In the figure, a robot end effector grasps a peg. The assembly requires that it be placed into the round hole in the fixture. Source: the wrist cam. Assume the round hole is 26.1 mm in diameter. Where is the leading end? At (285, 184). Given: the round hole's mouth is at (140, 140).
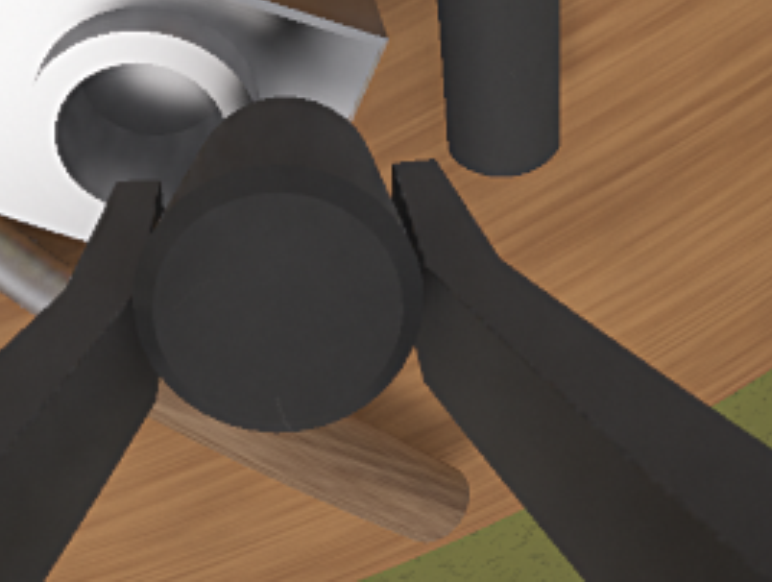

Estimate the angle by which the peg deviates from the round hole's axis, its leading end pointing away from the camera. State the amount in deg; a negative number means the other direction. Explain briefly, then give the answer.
Leading end at (285, 184)
50 mm back along its center line: (278, 297)
If it were straight, that would be at (306, 462)
The difference has a component of 137.8 px closer to the camera
At about 7.53 px/mm, that's 137.8 / 7.53 = 18.3 mm
Its back end leans asin(18.3 / 50) = 21° that way, so its leading end points farther from the camera
So: +21

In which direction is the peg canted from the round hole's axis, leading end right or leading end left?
Right
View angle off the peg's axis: 12°
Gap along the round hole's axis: 12.1 mm
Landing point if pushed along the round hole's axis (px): (281, 139)
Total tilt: 22°
